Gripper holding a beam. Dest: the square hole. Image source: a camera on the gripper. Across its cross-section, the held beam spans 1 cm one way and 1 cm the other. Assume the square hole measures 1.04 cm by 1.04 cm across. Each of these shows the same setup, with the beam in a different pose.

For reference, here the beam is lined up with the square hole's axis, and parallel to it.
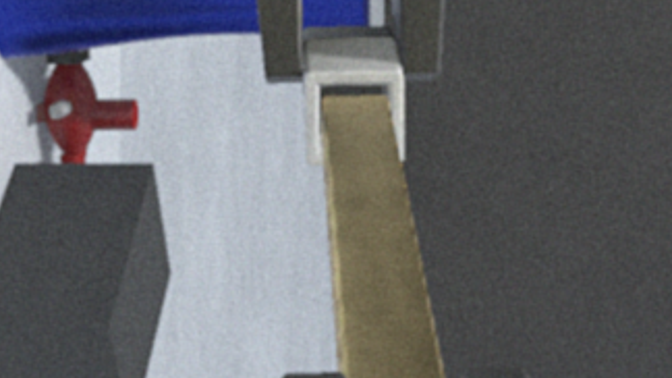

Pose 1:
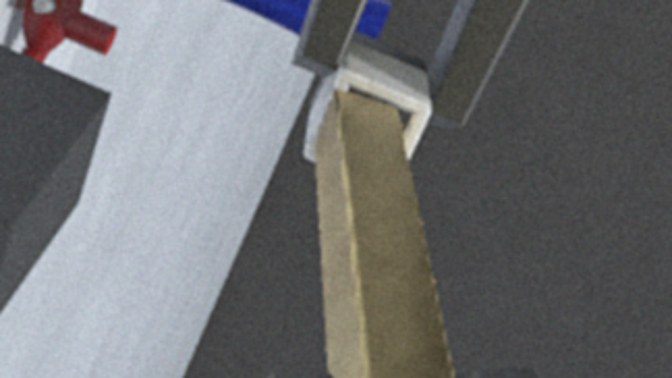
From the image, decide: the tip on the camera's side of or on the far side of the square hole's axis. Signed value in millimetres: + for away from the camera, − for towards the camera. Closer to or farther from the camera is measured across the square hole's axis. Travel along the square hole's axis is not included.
-1
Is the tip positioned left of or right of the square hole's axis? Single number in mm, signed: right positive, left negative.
-2
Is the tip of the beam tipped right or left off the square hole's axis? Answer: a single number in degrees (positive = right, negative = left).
-3
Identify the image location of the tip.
(356, 128)

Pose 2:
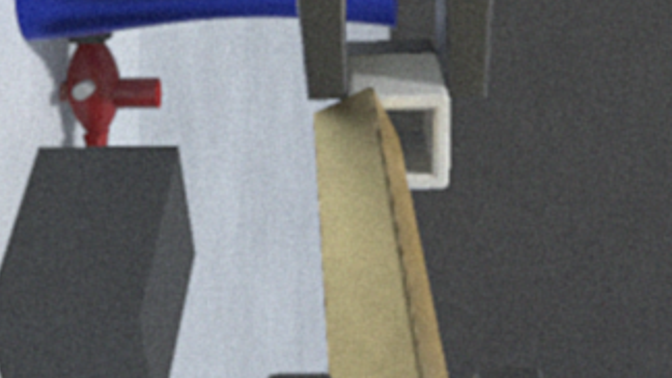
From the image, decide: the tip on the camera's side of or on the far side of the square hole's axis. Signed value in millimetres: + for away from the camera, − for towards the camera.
-4
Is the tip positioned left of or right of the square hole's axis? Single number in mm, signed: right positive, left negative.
-6
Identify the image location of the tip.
(356, 128)

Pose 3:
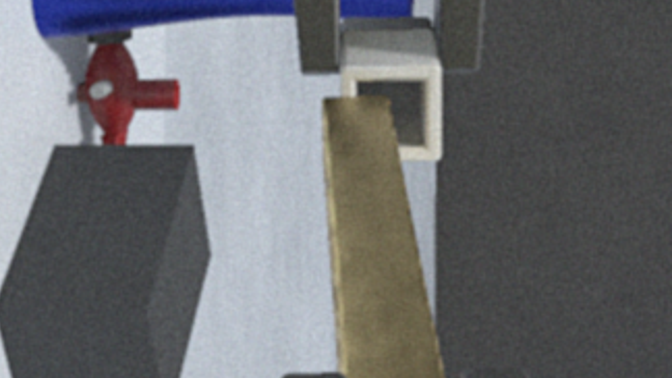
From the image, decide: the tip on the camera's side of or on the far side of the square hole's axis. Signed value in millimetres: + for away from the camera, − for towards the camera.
2
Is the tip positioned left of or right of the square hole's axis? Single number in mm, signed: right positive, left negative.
-5
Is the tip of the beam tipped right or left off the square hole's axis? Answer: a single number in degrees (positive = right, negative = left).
-2
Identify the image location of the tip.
(355, 128)

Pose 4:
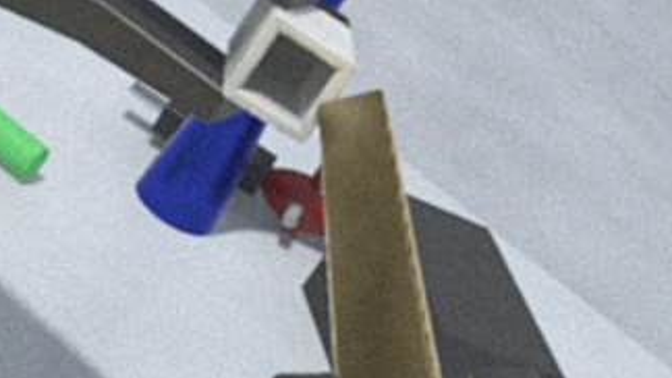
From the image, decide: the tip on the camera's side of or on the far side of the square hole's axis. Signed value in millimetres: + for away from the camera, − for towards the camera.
8
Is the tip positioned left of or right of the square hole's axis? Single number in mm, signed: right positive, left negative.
9
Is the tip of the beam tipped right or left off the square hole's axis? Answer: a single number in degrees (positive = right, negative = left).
0
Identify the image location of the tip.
(357, 127)

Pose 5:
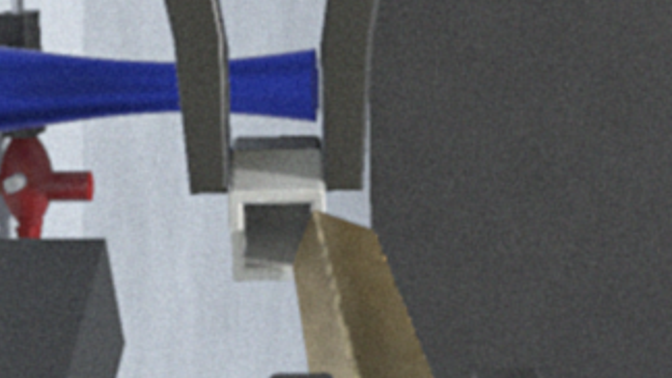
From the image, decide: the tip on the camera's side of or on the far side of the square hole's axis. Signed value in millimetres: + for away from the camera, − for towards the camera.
1
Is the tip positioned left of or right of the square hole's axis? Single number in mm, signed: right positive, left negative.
8
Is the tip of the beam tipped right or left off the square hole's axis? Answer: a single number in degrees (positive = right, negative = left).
-2
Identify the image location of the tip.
(333, 250)

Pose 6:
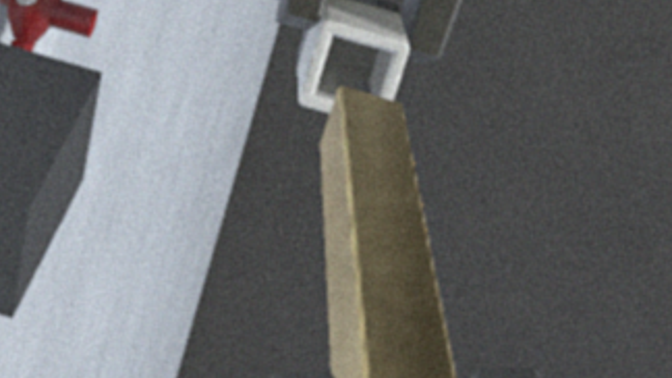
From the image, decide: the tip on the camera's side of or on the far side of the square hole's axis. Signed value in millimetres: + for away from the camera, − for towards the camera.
0
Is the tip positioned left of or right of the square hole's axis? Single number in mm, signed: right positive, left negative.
0
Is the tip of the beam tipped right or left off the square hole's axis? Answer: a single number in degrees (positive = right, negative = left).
0
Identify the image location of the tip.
(361, 125)

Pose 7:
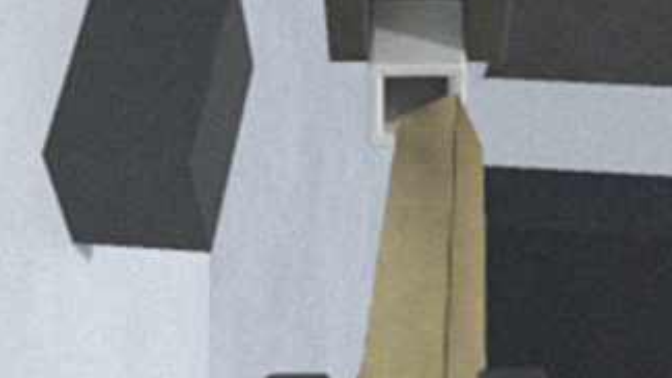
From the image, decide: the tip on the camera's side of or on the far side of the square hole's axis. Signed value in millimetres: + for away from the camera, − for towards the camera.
-1
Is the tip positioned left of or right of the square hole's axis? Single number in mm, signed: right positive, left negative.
4
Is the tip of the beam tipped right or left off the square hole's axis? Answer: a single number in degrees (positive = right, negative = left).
2
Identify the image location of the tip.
(440, 135)
